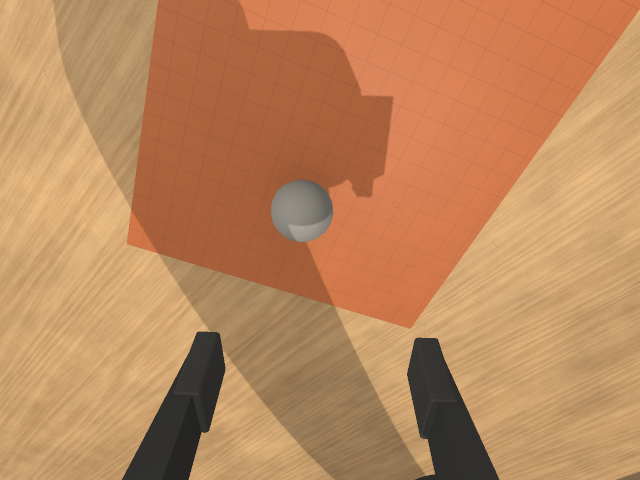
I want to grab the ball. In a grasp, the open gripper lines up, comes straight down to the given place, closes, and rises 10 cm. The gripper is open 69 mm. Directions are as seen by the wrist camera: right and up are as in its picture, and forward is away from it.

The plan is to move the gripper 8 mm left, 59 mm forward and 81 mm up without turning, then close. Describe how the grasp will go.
The fingers miss it, and close on air.

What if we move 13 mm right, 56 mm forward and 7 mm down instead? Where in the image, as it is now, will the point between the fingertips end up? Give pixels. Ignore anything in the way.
[342, 334]

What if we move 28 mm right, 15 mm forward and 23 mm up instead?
[385, 286]

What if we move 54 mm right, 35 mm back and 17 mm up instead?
[508, 328]
